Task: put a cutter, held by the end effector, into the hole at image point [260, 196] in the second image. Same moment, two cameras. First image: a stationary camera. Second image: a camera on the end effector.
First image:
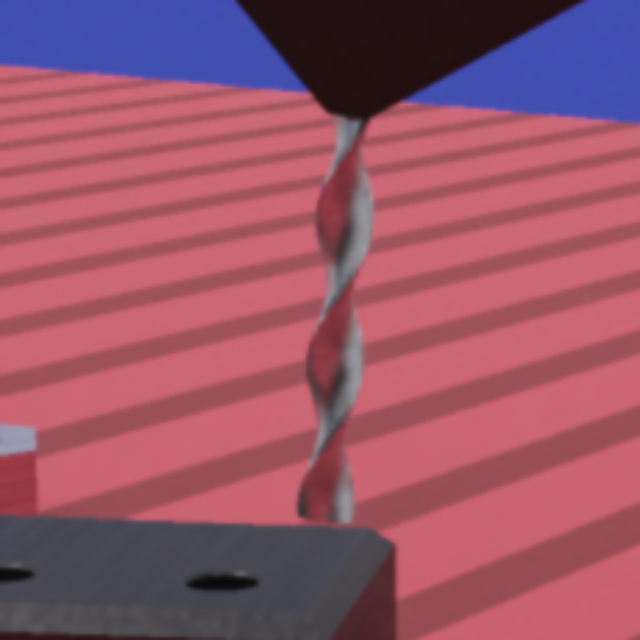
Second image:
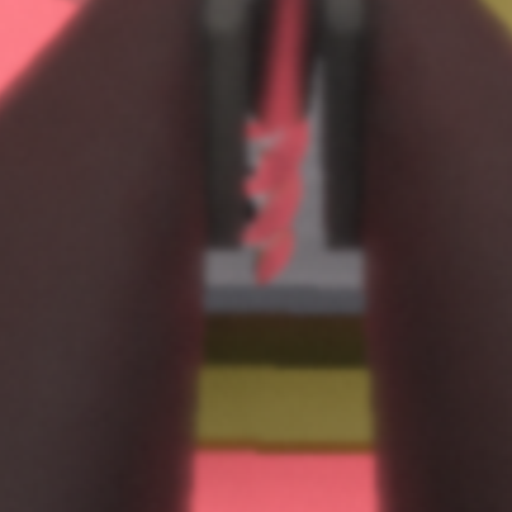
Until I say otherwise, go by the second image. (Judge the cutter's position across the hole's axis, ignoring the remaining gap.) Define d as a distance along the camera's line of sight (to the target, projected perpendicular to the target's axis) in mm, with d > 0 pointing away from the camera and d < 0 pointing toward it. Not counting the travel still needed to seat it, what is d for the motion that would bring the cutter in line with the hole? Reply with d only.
6.5

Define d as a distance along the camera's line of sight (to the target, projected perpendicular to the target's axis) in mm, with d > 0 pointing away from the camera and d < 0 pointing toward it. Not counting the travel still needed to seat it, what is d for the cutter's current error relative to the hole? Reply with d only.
-6.5

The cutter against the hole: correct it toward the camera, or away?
away

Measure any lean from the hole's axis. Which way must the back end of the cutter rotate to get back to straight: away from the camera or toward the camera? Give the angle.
Away from the camera, 4°

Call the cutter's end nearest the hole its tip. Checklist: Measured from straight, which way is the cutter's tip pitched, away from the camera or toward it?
The tip is pitched 4° away from the camera.

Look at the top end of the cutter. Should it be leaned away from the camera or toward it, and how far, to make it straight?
Away from the camera, 4 degrees
